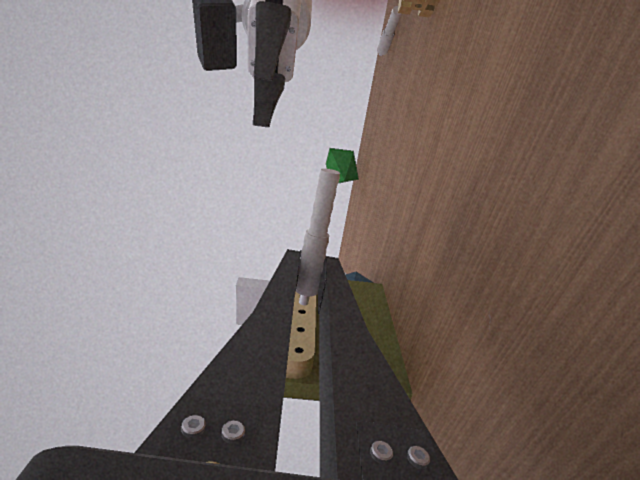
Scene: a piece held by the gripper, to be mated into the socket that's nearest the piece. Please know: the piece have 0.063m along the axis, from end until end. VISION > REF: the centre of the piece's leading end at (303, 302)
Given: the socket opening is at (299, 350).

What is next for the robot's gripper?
Swing the piece's back end 4° to the left and 3° toward the viewer, pivoting on its tip. Move the piece 0.7 mm to the right and 1.2 mm toward the viewer. Then guide it straight in.
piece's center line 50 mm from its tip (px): (324, 201)
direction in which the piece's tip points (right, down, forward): [-0.19, 0.91, 0.36]
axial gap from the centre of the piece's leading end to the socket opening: 27.0 mm
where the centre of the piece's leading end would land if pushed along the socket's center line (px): (297, 348)
